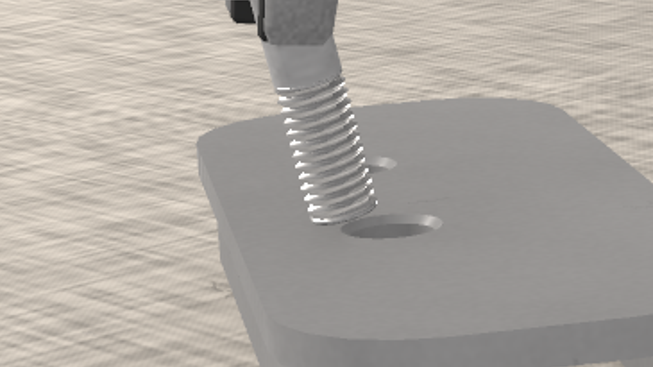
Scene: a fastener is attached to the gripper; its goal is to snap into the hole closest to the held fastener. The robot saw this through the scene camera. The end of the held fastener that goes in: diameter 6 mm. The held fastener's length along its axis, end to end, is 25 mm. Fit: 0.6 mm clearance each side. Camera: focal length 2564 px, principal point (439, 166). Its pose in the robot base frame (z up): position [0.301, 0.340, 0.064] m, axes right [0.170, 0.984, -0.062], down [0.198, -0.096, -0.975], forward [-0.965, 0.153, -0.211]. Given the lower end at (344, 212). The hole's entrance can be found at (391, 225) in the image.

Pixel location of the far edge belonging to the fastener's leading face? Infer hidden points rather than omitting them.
(343, 203)
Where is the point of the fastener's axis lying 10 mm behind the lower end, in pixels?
(313, 99)
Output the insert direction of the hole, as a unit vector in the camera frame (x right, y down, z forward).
[0.06, 0.98, 0.21]
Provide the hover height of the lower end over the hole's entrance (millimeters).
1.7 mm
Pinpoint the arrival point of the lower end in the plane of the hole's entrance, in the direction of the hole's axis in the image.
(345, 232)
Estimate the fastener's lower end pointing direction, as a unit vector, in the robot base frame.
[-0.03, 0.19, -0.98]
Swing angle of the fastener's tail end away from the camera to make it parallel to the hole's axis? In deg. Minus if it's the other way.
3
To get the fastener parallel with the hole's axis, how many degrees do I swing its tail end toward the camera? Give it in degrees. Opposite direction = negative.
-3
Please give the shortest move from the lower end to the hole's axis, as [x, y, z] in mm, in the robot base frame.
[-0.9, 4.0, 0.0]
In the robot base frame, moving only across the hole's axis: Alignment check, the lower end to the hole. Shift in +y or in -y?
+y
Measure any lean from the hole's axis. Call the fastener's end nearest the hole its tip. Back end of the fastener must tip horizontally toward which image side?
Right
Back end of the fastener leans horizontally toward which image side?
Left
